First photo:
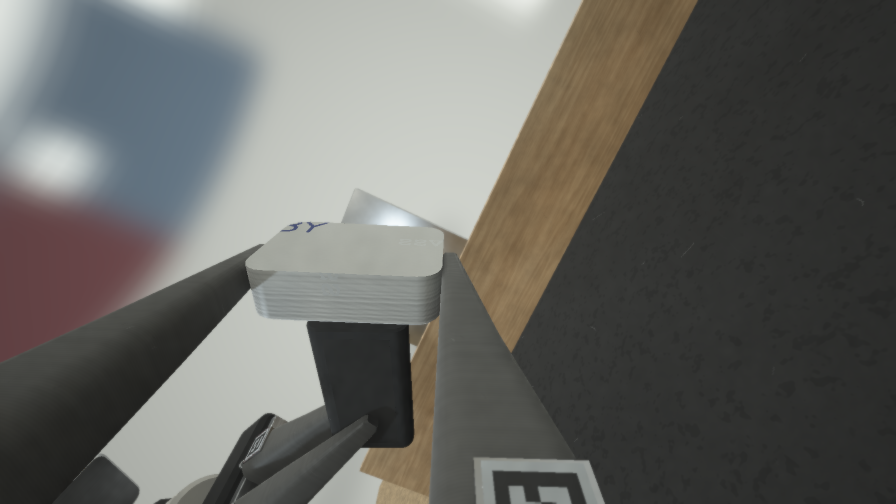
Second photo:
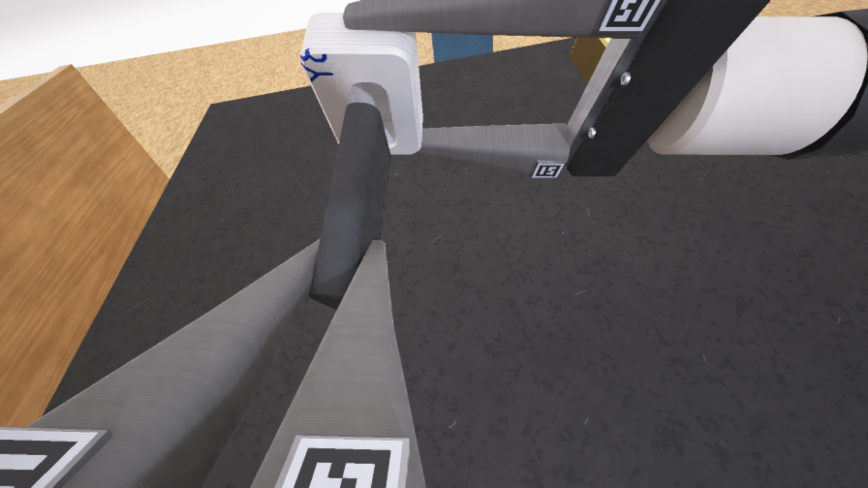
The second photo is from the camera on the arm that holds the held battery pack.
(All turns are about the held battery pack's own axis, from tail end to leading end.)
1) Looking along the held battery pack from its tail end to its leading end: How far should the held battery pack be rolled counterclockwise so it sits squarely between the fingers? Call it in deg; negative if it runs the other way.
-2
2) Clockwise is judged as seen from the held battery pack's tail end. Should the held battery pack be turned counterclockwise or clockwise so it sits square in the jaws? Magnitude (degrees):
clockwise, 2°
